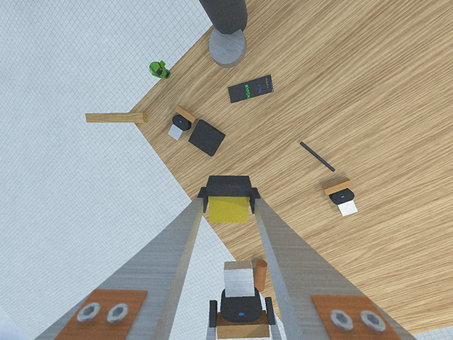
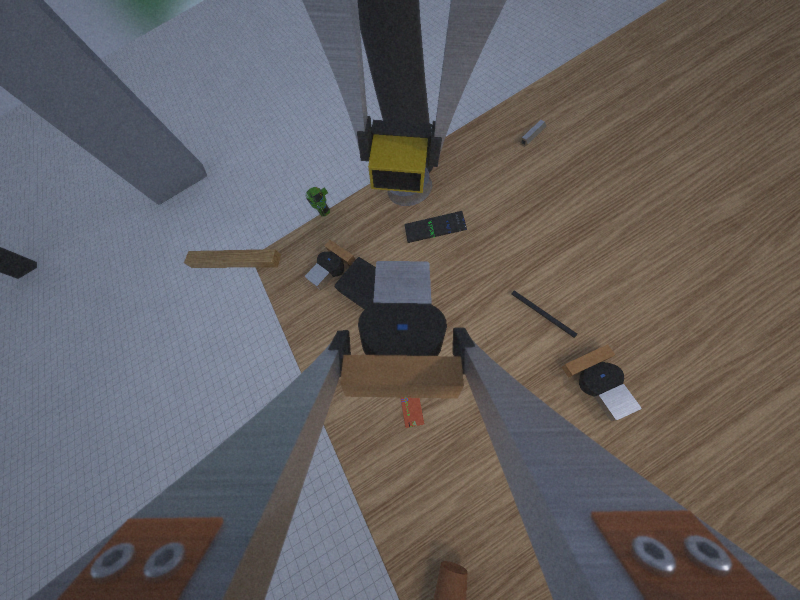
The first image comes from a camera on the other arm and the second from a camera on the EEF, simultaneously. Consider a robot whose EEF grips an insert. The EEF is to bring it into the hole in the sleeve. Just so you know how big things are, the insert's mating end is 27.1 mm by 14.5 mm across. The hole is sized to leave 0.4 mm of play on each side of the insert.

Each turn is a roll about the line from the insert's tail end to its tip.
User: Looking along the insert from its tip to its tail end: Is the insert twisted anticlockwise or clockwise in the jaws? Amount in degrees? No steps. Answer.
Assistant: anticlockwise, 1 deg

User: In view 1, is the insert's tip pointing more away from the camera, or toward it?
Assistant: toward
